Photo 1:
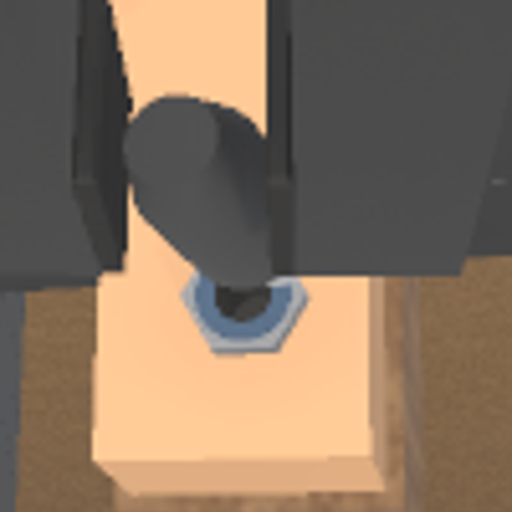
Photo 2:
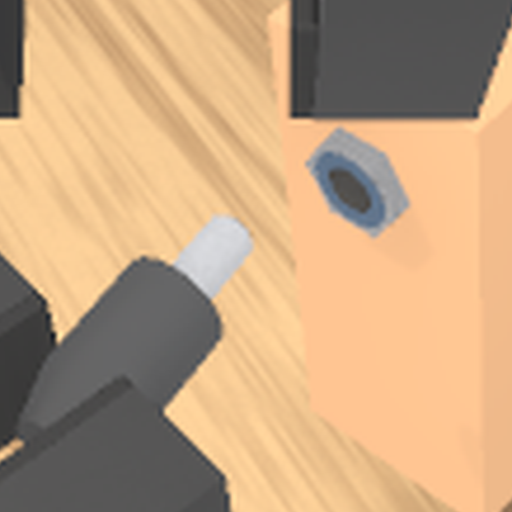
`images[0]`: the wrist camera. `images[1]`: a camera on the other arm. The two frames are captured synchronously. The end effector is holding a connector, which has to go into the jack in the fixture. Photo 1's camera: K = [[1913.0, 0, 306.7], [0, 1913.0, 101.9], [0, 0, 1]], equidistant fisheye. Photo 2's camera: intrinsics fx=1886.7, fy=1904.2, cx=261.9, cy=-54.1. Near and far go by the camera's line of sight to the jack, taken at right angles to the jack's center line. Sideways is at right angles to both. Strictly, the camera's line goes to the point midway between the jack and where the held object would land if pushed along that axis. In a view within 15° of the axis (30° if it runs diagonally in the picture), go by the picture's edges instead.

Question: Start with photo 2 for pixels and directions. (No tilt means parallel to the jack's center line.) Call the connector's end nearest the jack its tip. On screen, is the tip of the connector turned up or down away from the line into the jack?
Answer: up
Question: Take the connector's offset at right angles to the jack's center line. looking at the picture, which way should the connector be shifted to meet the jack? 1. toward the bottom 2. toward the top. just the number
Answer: 1
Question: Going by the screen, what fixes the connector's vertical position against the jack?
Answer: Bring it lower
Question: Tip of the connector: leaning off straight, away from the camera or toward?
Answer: Away
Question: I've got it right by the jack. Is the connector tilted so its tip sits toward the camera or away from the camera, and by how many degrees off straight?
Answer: Tip away from the camera, 4°
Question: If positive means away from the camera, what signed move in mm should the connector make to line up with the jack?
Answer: -2.6 mm
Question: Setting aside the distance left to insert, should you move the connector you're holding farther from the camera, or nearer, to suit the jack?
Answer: Nearer
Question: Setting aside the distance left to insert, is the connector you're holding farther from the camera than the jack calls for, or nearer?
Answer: Farther
